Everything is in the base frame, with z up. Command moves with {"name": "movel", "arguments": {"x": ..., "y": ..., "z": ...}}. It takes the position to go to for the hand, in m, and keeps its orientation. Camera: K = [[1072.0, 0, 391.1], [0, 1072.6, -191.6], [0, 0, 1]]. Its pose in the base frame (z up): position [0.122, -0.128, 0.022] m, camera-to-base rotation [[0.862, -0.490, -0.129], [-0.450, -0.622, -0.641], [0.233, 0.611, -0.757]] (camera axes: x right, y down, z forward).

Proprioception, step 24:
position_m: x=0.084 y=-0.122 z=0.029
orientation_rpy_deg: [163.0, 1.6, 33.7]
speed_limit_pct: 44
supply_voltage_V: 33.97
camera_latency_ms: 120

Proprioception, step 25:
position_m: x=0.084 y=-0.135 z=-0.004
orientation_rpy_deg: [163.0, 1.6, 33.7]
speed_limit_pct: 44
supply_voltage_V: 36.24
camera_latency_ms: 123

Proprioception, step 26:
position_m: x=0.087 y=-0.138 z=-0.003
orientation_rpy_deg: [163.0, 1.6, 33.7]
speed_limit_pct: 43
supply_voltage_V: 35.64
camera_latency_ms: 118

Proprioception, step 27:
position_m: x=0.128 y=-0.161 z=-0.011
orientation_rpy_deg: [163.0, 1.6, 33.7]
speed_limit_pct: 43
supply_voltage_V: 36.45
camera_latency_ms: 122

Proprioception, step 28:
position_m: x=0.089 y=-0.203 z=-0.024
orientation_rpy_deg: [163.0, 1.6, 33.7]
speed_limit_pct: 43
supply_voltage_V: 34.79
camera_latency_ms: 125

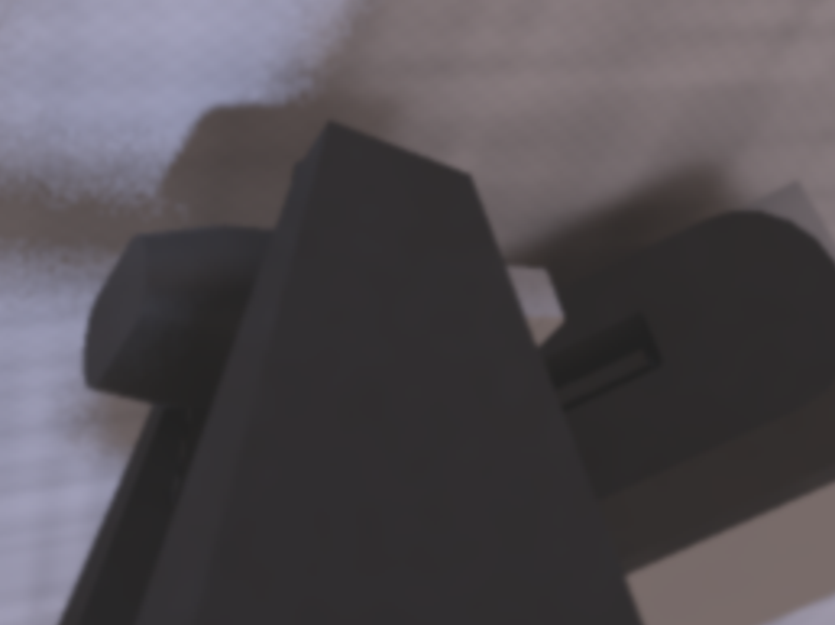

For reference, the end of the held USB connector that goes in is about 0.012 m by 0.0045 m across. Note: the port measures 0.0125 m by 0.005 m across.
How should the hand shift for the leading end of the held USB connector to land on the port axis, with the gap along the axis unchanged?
{"name": "movel", "arguments": {"x": 0.091, "y": -0.203, "z": -0.025}}
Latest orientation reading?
[163.0, 1.6, 33.7]
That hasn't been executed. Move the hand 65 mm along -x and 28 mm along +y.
{"name": "movel", "arguments": {"x": 0.024, "y": -0.175, "z": -0.024}}
